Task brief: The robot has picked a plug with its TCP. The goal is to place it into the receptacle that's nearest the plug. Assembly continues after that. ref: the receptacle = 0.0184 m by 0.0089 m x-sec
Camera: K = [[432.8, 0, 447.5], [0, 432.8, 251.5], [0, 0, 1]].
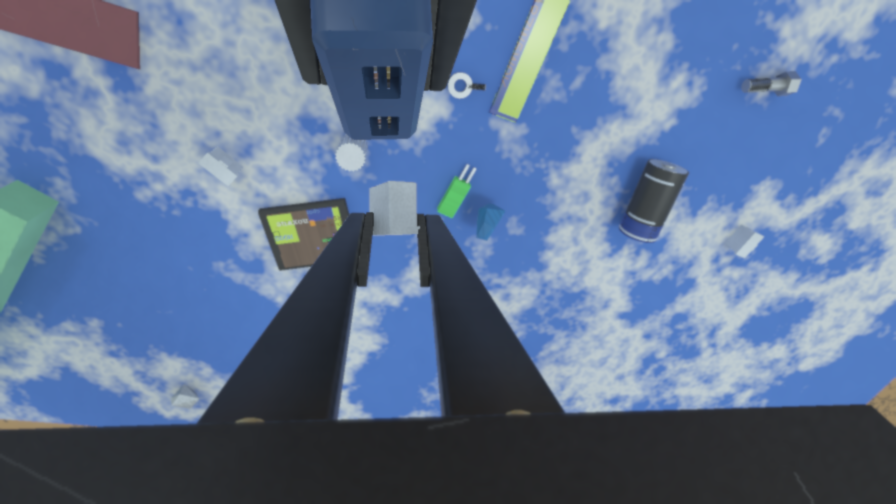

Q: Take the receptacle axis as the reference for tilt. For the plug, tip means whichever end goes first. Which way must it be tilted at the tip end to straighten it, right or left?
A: left

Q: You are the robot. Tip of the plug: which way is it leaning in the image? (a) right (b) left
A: a

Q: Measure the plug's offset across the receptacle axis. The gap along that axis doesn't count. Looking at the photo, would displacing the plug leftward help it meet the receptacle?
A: Yes

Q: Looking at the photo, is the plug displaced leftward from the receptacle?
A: No

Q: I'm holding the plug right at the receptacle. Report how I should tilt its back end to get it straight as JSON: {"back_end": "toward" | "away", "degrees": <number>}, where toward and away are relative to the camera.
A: {"back_end": "toward", "degrees": 3}

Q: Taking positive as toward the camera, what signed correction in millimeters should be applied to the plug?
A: -6 mm

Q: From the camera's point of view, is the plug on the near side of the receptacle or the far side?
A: The near side.
